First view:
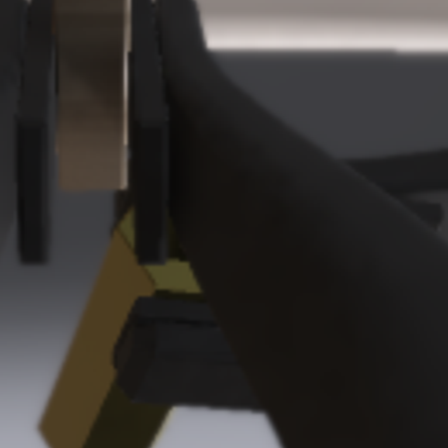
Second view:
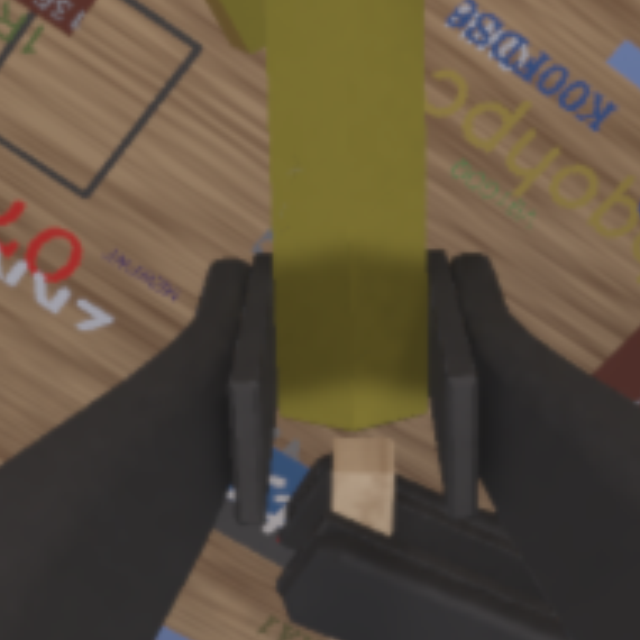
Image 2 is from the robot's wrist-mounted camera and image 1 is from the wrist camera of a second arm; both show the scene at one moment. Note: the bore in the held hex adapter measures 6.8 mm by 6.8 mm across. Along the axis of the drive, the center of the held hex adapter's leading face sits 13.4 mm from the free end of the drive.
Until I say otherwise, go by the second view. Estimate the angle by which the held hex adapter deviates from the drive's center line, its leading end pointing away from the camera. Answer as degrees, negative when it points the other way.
-12

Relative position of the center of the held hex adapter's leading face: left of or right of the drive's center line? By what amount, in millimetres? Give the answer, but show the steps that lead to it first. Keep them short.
Leading end at (353, 401), drive at (363, 455)
Gap along the axis ≈ 13.4 mm
Pushed straight on, it lands at (349, 513)
Its miss has a component of 12.3 px left
Scale that way ≈ 9.84 px/mm
Offset = 12.3 / 9.84 = 1.2 mm
Answer: left, 1.2 mm

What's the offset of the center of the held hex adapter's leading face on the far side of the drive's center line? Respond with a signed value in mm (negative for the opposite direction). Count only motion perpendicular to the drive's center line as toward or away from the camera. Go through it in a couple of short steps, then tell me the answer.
The second view: leading end at (353, 401), drive at (363, 455)
The first view: leading end at (191, 235), drive at (92, 164)
Let g be the gap along the axis, d the offset away from the second view's camera, and s the offset to the right in the second view
s ≈ -1.3 mm
In the second view it looks 5.0 mm out along the axis: 0.82 g + 0.58 d = 5.0
In the first view it looks 10.2 mm across the axis (right is positive): -1.0 d + 0.03 s = 10.2
Solving: g = 13.3 mm, d = -10.2 mm
Answer: -10.2

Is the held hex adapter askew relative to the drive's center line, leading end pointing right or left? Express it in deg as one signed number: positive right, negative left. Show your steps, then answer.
Leading end at (353, 401)
30 mm back along its center line: (346, 87)
If it were straight, that would be at (365, 107)
The difference has a component of 20.7 px left
At about 11.4 px/mm, that's 20.7 / 11.4 = 1.8 mm
Its rear end leans asin(1.8 / 30) = 3° that way, so its leading end points right
Answer: +3

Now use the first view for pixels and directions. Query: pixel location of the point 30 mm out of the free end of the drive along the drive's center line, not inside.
(93, 338)

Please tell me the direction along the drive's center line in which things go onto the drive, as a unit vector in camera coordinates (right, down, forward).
[0.02, -0.78, -0.63]

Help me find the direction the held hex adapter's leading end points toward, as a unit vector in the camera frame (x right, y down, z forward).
[0.23, -0.73, -0.65]

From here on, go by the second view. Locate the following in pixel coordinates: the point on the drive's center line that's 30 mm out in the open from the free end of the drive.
(375, 197)

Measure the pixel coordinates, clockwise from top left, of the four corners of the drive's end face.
(333, 437), (393, 438), (395, 473), (333, 472)

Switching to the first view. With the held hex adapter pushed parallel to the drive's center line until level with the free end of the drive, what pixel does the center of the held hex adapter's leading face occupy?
(197, 151)
